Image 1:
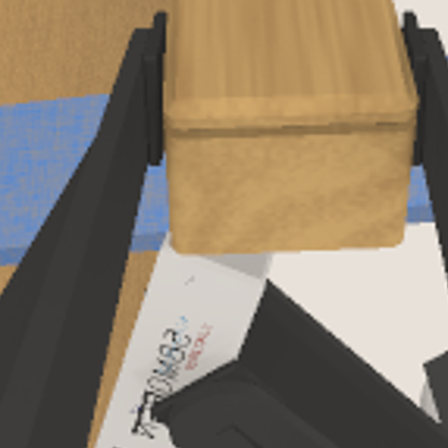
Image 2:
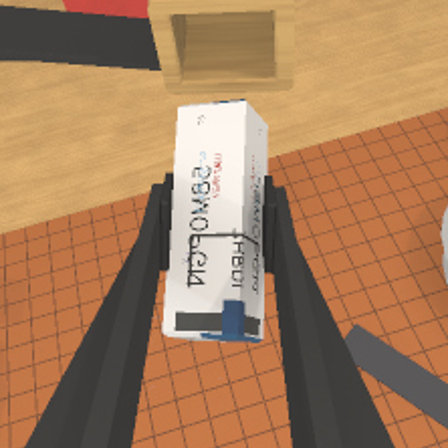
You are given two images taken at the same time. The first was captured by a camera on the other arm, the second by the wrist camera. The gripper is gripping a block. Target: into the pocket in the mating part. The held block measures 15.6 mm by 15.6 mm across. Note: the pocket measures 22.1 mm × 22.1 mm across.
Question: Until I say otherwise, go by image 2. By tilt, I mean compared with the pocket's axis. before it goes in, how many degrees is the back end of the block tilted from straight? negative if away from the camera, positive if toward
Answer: -16°
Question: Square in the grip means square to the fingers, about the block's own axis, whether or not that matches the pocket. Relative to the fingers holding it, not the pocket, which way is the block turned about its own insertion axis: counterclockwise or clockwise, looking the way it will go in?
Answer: Counterclockwise
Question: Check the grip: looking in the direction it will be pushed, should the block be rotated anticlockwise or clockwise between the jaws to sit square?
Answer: It should be rotated clockwise between the jaws.
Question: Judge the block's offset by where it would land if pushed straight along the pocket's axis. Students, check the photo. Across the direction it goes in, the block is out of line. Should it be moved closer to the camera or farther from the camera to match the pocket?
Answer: Closer
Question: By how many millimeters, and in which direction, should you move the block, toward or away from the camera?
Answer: 8.1 mm toward the camera
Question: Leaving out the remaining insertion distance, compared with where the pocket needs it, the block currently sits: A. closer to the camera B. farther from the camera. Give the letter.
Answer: B
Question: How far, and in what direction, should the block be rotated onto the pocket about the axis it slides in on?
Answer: 15 degrees clockwise
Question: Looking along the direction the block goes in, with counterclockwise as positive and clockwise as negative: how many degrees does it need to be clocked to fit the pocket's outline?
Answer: -15°
